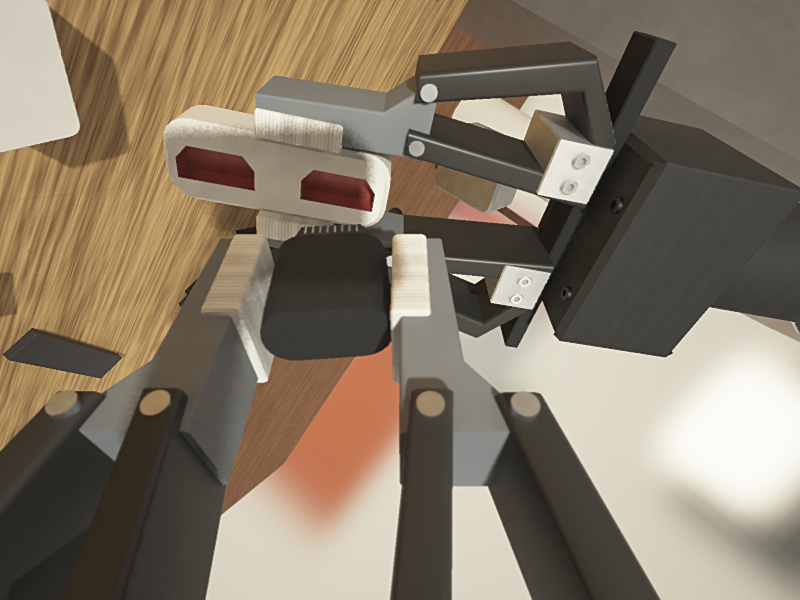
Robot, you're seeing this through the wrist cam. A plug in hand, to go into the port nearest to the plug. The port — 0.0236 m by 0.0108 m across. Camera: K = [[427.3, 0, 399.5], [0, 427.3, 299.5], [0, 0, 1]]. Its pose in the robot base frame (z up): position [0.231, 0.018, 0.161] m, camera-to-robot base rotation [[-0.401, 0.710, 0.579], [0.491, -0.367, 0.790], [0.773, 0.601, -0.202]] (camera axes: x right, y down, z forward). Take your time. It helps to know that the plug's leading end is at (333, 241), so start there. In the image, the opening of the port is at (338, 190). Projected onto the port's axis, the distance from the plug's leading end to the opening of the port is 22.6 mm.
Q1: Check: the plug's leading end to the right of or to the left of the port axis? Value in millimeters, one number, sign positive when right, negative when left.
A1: 2.5
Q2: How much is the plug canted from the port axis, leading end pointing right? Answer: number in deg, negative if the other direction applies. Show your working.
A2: Leading end at (333, 241)
30 mm back along its center line: (329, 309)
If it were straight, that would be at (316, 308)
The difference has a component of 12.3 px right
At about 4.38 px/mm, that's 12.3 / 4.38 = 2.8 mm
Its back end leans asin(2.8 / 30) = 5° that way, so its leading end points left
=> -5
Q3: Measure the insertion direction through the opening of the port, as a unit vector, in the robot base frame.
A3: [0.00, 0.85, -0.53]
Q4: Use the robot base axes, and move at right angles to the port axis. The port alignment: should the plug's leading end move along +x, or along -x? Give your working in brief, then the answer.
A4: Move right ≈ -2.5 mm, along [-0.09, 0.53, 0.84]
Move to the far side ≈ -4.5 mm, along [1.00, 0.05, 0.08]
x: -2.5 × -0.09 + -4.5 × 1.0 = -4.3 mm
=> -x
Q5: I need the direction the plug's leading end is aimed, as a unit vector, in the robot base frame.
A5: [0.03, 0.80, -0.60]
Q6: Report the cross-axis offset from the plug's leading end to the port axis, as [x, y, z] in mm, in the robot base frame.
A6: [-4.2, -1.5, -2.4]
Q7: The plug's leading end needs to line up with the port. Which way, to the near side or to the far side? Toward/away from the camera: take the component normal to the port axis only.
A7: near side
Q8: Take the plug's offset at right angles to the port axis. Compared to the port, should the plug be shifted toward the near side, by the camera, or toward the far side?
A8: Toward the near side, 4.5 mm.
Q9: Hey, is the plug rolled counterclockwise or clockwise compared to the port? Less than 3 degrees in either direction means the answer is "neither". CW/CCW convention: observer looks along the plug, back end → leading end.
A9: counterclockwise
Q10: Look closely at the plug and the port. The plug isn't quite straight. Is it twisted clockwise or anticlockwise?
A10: anticlockwise
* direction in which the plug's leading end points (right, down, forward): [-0.09, -0.63, 0.77]
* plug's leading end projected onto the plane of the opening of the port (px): (342, 204)
